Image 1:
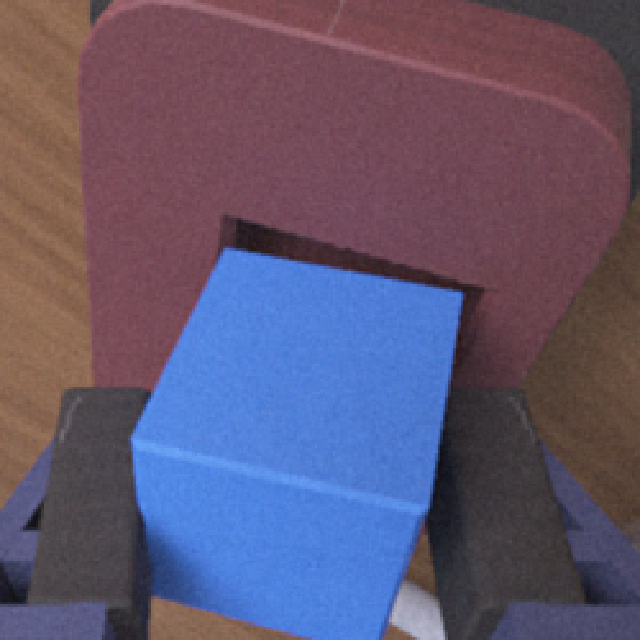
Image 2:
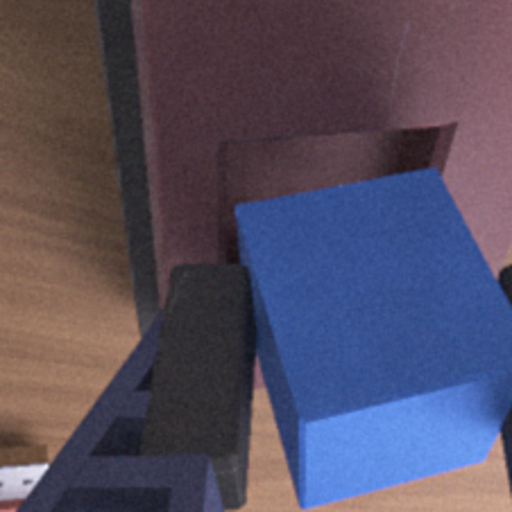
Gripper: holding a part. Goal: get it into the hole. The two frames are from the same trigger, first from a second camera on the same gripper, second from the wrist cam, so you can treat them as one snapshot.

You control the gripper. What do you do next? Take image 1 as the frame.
Swing the part's back end 5° away from the camera, pivoting on its leading end. Twist it 7° clockwise, as seen from its back end. Shift the part 1.5 mm away from the camera. Then guide it straight in.
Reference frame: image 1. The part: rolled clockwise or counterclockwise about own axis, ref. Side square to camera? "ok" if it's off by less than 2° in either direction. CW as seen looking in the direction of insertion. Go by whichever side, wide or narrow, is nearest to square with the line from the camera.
counterclockwise
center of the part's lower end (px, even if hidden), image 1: x=328, y=356
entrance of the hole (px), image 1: x=329, y=349
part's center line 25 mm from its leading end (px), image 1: x=267, y=554
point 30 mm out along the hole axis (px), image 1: x=252, y=600
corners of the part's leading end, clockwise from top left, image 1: x=231, y=251, x=455, y=293, x=411, y=447, x=227, y=406
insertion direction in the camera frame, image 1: [0.29, -0.78, 0.56]
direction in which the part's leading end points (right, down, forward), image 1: [0.28, -0.73, 0.63]
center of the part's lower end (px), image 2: x=332, y=250
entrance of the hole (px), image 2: x=328, y=227
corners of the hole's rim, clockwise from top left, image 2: x=229, y=151, x=445, y=132, x=403, y=283, x=227, y=309
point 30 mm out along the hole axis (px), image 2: x=424, y=441
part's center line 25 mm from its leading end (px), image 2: x=405, y=438
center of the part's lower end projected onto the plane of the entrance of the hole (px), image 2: x=326, y=236
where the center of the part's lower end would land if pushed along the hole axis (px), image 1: x=333, y=339
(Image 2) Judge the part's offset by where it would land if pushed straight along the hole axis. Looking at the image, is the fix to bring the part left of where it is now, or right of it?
The fix is to bring it right.
